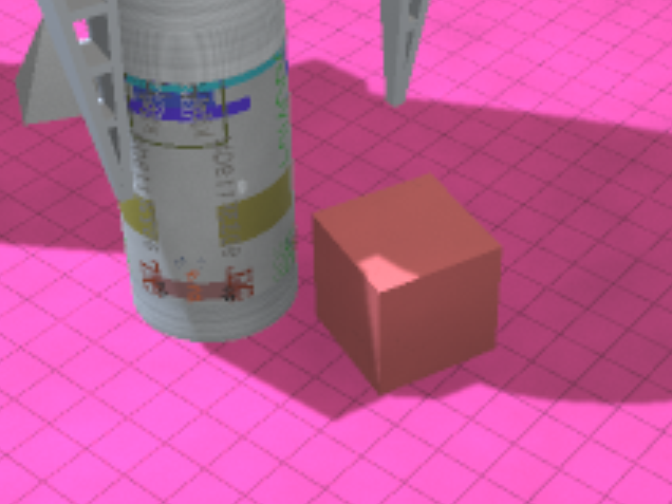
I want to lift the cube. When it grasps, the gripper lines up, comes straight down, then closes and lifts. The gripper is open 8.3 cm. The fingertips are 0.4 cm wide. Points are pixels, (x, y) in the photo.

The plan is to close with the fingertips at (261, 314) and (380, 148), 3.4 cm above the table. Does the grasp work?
No
